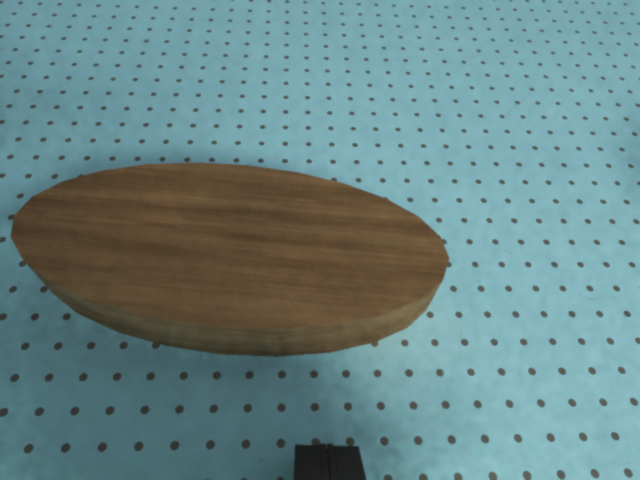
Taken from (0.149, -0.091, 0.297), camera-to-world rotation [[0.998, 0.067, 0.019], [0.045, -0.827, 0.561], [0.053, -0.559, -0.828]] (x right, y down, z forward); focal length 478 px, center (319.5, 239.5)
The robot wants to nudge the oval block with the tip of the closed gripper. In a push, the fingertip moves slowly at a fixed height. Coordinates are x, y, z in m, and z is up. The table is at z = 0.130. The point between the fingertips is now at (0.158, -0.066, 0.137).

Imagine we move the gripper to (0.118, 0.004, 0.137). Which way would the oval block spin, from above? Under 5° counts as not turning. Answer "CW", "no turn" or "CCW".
no turn

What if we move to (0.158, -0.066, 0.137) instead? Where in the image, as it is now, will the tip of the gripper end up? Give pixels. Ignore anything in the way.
(325, 464)

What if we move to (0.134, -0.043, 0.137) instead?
(255, 384)
